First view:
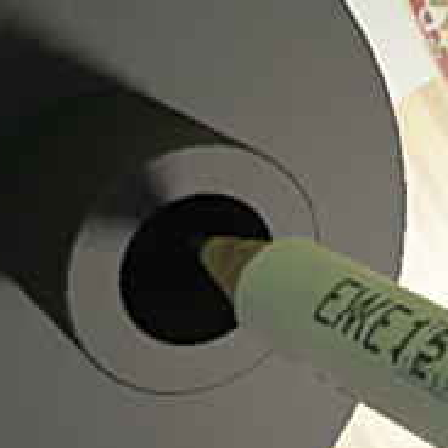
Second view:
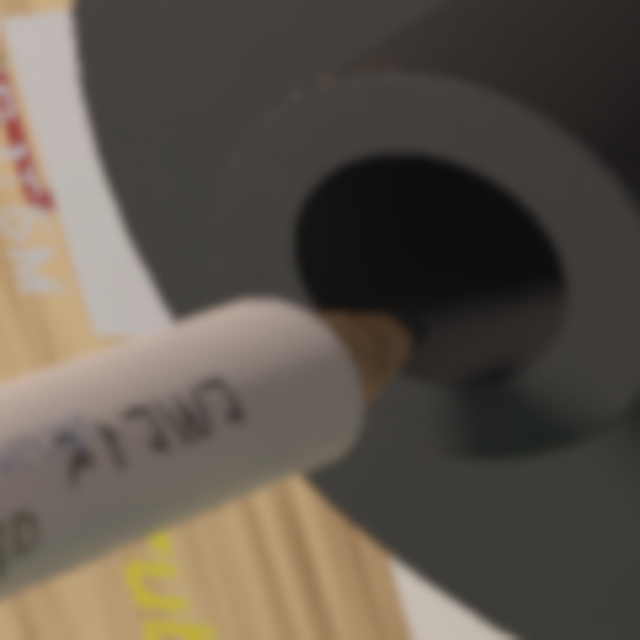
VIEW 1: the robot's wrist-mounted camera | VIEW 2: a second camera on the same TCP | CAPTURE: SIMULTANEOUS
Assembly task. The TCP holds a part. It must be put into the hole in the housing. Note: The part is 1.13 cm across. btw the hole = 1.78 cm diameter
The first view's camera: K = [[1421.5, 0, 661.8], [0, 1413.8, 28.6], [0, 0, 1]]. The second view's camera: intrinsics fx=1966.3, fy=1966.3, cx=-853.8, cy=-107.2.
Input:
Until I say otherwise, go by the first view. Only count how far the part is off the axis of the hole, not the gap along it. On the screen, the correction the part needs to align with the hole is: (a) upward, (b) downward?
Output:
(b) downward

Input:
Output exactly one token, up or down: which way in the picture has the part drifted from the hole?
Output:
up

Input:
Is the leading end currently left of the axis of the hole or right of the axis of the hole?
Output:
left

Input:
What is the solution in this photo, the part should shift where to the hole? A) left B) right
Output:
B

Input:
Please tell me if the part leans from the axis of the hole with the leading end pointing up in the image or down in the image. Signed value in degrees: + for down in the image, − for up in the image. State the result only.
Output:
-4.0
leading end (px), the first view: (194, 240)
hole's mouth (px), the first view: (199, 269)
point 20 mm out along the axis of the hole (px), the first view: (271, 322)
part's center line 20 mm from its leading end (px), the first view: (296, 296)
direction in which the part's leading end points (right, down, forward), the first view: [-0.73, -0.19, 0.65]
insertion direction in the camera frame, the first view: [-0.62, -0.14, 0.77]
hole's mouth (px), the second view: (423, 269)
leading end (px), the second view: (420, 328)
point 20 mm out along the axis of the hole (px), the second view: (307, 365)
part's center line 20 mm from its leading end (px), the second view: (258, 390)
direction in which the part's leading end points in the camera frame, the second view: [0.86, -0.10, 0.49]
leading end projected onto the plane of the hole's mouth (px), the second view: (427, 322)
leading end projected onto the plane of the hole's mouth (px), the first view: (189, 237)

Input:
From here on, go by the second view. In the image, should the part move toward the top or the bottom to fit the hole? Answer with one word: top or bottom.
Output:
top

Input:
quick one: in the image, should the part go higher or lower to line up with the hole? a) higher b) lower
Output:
a

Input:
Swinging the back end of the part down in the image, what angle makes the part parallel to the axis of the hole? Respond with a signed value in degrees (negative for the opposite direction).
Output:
3.8

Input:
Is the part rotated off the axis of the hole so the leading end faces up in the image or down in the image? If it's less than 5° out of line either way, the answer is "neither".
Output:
neither
